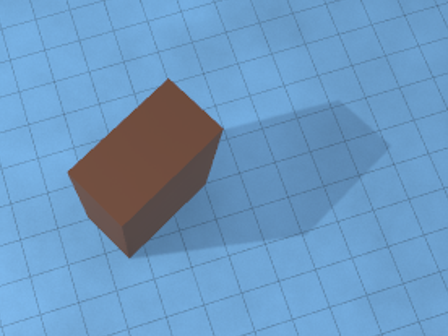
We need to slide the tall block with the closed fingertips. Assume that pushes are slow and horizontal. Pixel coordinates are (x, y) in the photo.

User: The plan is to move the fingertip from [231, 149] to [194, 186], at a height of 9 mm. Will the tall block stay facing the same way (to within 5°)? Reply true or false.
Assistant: false
